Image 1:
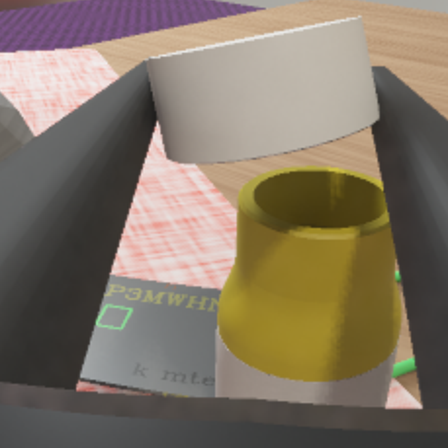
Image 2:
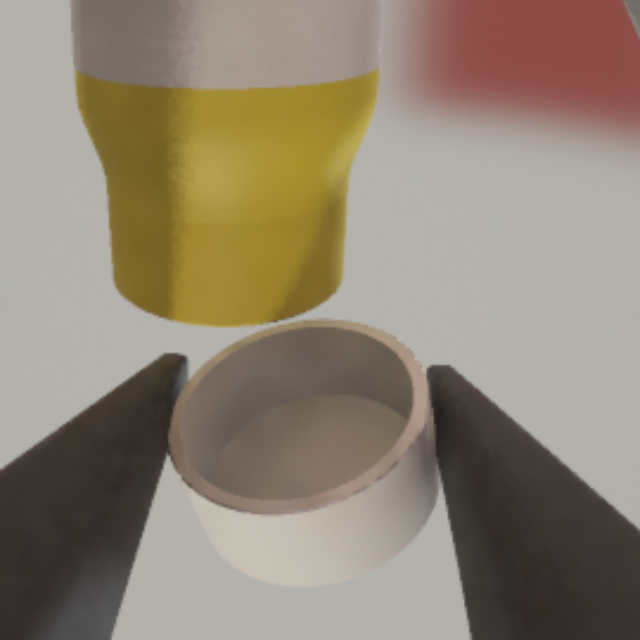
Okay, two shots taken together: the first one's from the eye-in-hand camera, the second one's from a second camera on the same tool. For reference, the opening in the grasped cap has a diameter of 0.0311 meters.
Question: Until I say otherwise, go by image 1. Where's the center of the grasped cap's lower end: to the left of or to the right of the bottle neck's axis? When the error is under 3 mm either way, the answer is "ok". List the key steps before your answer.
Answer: Leading end at (272, 136), bottle neck at (321, 196)
Gap along the axis ≈ 14.5 mm
Pushed straight on, it lands at (268, 215)
Its miss has a component of 51.3 px left
Scale that way ≈ 5.74 px/mm
Offset = 51.3 / 5.74 = 8.9 mm
=> Left
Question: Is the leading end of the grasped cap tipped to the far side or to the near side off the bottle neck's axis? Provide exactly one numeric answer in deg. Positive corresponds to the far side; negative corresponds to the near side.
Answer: -10
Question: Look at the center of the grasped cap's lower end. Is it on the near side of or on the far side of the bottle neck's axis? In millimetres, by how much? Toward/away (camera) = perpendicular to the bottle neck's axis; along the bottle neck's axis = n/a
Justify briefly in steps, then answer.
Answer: Image 1: leading end at (272, 136), bottle neck at (321, 196)
Image 2: leading end at (294, 405), bottle neck at (228, 273)
Let g be the gap along the axis, d the offset away from image 1's camera, and s the offset to the right in image 1
s ≈ -8.9 mm
In image 1 it looks 9.2 mm out along the axis: 0.9 g + 0.43 d + 0.02 s = 9.2
In image 2 it looks 17.1 mm out along the axis: 0.9 g - 0.43 d - 0.02 s = 17.1
Solving: g = 14.6 mm, d = -8.8 mm
=> Near side, 8.8 mm
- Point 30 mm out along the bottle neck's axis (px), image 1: (333, 34)
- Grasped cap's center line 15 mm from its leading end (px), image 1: (255, 45)
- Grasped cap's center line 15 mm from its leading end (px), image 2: (316, 478)
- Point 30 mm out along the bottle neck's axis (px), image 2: (230, 456)
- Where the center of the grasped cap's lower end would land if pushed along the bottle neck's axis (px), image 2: (298, 306)
